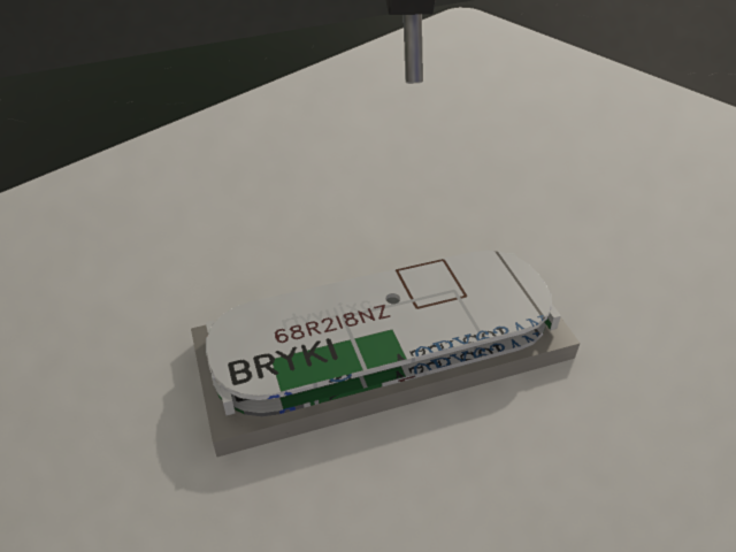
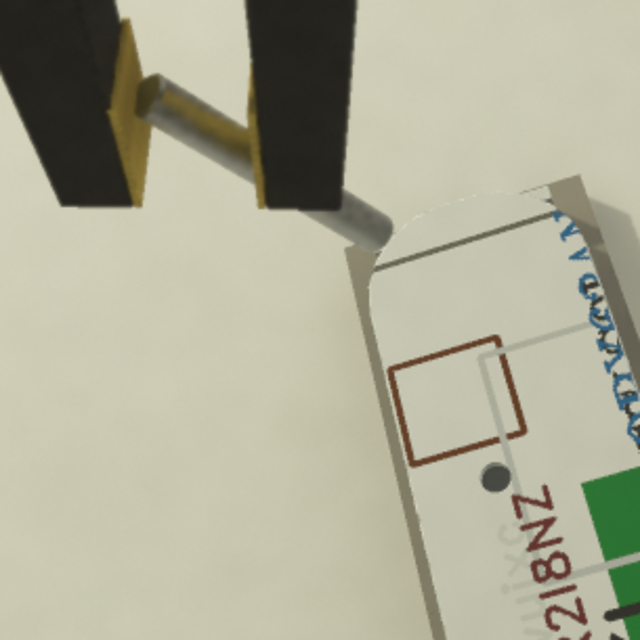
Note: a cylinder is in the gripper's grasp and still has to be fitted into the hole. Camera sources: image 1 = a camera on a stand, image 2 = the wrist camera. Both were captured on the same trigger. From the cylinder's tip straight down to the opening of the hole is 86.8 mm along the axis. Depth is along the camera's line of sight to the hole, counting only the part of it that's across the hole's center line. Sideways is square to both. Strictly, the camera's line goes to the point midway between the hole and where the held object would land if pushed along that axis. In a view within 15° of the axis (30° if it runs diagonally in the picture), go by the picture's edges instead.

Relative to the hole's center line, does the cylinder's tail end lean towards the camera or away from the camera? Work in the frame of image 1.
Away

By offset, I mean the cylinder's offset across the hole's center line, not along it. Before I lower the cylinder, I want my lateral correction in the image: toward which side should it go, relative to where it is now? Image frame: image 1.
The left.

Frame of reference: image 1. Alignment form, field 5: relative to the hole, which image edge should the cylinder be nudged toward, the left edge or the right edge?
Left edge

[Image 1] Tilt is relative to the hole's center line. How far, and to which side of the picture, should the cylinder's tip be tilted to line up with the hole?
5° to the left

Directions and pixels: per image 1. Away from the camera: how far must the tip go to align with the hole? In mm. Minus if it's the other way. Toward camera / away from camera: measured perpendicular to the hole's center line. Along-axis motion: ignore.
-0.4
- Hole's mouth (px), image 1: x=393, y=298
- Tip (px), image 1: x=414, y=83
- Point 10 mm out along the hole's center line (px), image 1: x=394, y=279
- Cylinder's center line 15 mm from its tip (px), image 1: x=412, y=26
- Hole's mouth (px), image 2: x=495, y=477
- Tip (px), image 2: x=378, y=234
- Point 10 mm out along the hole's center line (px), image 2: x=485, y=459
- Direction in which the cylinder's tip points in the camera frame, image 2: [0.62, 0.39, 0.68]
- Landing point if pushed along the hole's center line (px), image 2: x=495, y=460
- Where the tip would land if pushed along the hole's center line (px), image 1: x=401, y=298

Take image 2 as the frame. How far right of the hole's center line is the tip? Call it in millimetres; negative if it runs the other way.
1.4
